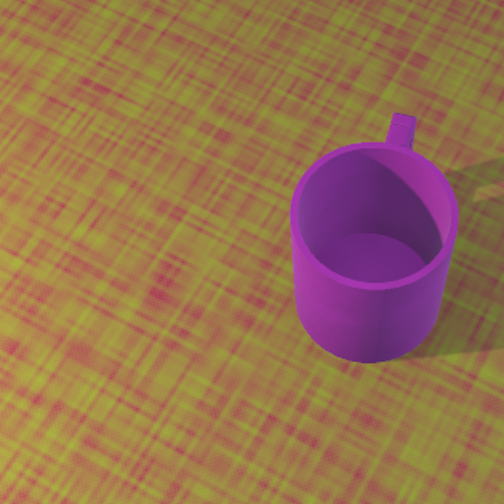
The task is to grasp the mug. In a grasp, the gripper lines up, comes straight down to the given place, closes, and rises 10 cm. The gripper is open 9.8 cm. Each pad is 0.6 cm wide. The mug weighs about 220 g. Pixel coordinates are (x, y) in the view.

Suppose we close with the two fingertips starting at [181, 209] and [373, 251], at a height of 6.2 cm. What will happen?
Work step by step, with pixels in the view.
Way in: clear.
The fingers overlap it by 3.0 cm from their tips.
Width at the pads: 0.3 cm
Once gripped, the pads press on it head-on.
Weight: about 220 g
Center of mass: [373, 252], 3.9 cm horizontally from the middle of where it's gripped
The pads can hold that.
Answer: It's held firmly, and lifts cleanly.
